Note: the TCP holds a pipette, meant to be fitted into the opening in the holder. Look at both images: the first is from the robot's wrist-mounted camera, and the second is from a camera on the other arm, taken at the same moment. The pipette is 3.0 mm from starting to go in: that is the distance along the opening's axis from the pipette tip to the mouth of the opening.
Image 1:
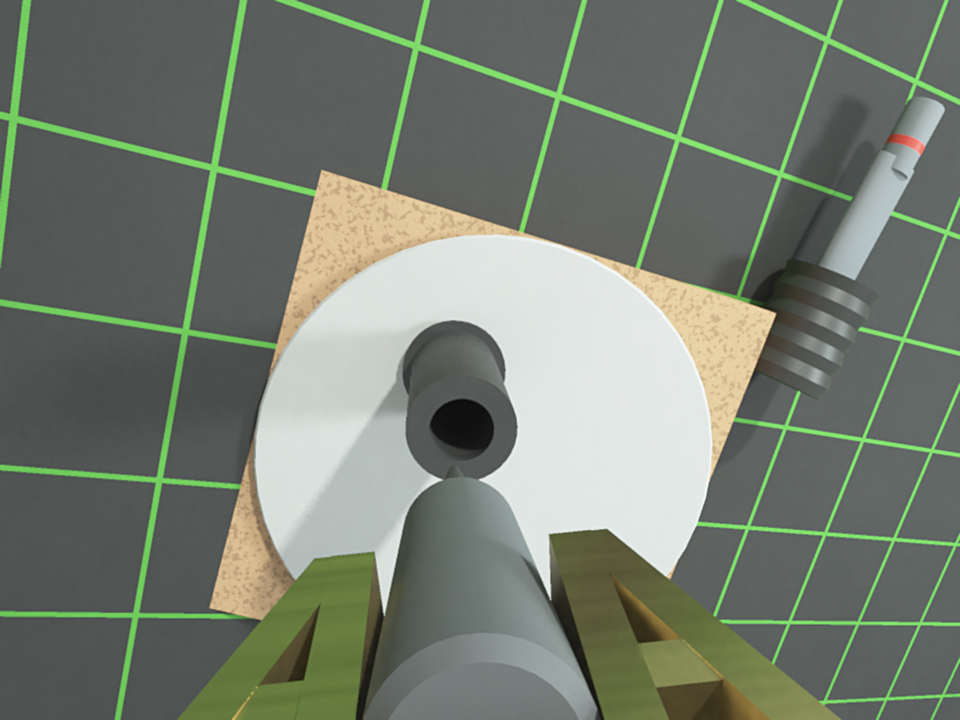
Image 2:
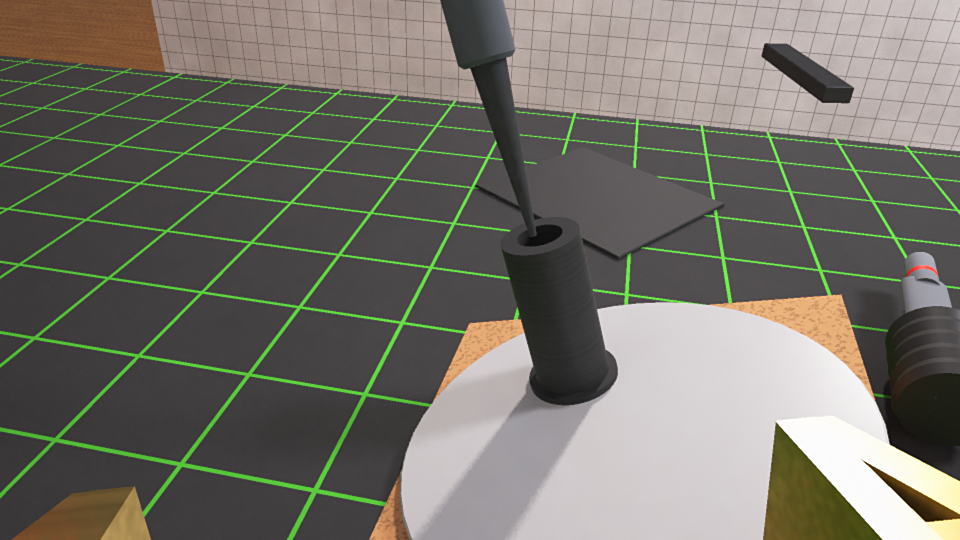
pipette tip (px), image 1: (453, 470)
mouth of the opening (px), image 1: (461, 429)
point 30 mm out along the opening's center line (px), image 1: (471, 508)
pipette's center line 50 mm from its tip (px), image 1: (463, 566)
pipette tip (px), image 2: (533, 235)
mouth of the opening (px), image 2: (539, 235)
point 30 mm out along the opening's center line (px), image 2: (508, 109)
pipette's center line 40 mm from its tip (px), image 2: (485, 52)
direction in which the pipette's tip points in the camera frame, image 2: [0.27, 0.93, 0.25]
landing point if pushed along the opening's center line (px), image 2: (536, 247)
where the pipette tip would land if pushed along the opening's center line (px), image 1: (453, 463)
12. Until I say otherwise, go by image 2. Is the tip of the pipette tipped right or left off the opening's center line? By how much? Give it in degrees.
right, 0.8°
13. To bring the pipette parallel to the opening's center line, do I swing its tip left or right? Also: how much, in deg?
left, 0.8°
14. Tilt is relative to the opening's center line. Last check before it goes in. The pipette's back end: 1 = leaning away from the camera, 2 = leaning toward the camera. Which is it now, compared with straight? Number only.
1
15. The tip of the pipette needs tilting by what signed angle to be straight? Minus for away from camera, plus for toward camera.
-11.7°
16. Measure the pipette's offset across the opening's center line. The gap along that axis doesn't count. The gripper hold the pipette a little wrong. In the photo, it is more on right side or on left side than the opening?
Left side
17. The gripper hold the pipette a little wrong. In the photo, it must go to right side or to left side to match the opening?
Right side
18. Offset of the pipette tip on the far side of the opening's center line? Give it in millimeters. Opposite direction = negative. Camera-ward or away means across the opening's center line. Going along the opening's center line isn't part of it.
-5.8
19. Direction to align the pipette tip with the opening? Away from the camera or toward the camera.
away
